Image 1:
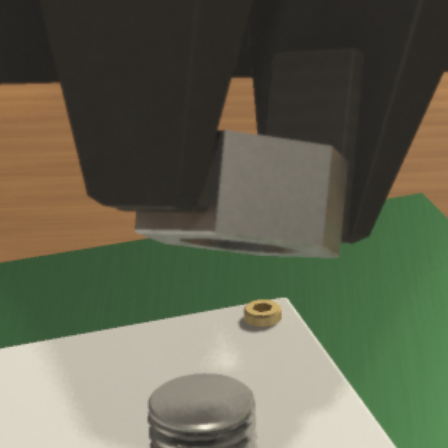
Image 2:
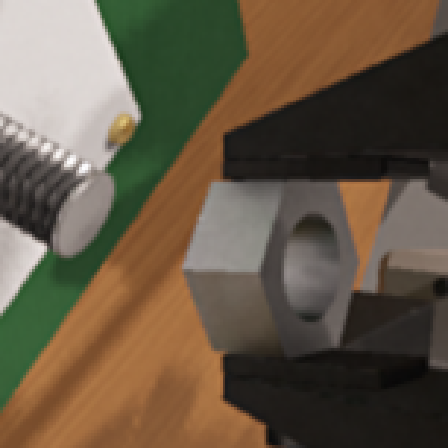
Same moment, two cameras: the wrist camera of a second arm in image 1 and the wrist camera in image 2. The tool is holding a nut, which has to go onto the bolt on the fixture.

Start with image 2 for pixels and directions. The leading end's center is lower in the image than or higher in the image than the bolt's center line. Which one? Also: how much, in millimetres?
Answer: Higher, 4.0 mm

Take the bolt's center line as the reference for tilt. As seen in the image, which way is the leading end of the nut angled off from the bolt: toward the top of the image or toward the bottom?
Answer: bottom

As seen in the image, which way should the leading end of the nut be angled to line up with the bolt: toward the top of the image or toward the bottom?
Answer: top

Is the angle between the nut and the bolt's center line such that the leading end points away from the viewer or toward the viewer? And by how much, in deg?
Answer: Away, 23.5°

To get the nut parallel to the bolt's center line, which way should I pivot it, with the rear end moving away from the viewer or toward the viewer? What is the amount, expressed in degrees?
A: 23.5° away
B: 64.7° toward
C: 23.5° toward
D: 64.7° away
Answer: A

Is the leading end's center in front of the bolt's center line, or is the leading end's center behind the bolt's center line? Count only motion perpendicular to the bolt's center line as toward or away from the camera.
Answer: Behind

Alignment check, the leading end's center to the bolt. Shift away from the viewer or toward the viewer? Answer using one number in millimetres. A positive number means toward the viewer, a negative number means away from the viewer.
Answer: 3.0
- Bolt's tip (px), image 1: [200, 398]
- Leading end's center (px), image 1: [239, 245]
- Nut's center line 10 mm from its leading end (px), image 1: [248, 149]
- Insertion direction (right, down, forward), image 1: [0.00, 0.87, 0.50]
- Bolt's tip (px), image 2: [87, 216]
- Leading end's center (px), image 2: [238, 264]
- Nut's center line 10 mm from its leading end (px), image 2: [311, 267]
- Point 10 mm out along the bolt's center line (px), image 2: [154, 255]
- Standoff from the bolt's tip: 18.5 mm
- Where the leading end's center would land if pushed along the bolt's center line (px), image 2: [111, 192]
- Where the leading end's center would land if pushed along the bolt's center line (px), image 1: [246, 399]
